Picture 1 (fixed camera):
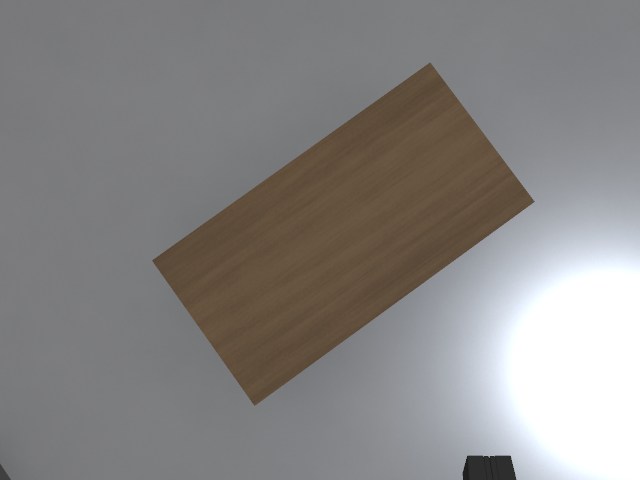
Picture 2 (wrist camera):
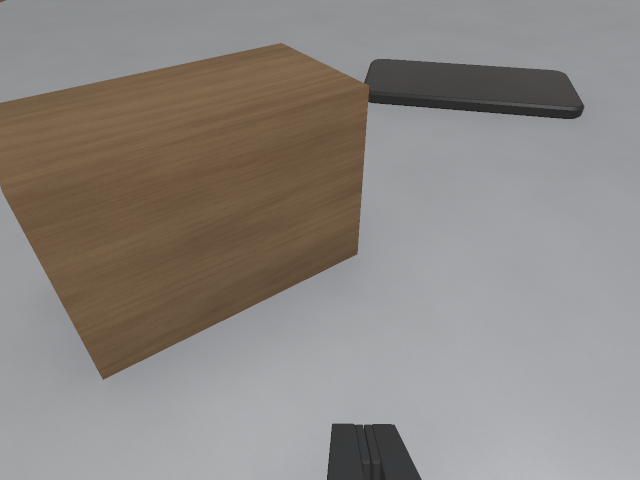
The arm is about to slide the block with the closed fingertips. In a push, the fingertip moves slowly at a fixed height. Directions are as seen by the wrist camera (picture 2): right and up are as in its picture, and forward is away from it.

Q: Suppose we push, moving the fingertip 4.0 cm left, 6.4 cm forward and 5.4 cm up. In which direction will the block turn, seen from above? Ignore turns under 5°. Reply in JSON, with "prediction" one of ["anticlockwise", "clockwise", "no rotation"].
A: {"prediction": "anticlockwise"}

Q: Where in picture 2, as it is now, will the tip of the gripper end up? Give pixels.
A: (246, 237)

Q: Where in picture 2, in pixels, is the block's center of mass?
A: (201, 194)
